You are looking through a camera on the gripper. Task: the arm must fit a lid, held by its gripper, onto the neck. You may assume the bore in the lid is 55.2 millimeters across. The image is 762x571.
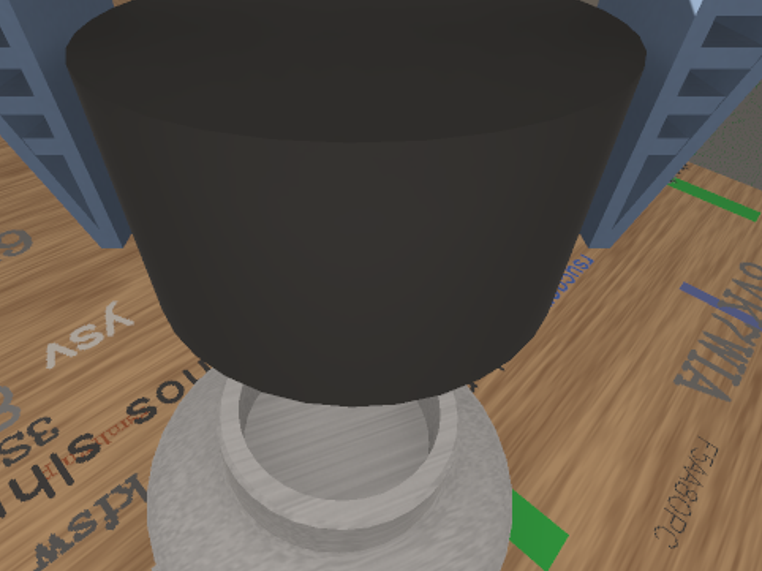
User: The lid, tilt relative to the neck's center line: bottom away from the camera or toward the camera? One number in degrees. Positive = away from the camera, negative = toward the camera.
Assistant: -1
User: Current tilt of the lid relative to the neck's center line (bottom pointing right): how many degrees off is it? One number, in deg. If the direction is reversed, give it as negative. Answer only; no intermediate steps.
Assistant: 4
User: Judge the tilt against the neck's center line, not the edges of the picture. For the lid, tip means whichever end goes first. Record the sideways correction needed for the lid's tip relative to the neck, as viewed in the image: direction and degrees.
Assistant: Left, 4°
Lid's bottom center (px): (355, 245)
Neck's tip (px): (340, 399)
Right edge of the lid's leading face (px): (548, 252)
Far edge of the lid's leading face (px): (364, 155)
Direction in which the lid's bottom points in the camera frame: [0.00, 0.72, 0.69]
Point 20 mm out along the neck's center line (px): (346, 342)
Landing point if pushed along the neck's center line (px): (340, 399)
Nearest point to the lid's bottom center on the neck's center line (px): (356, 245)
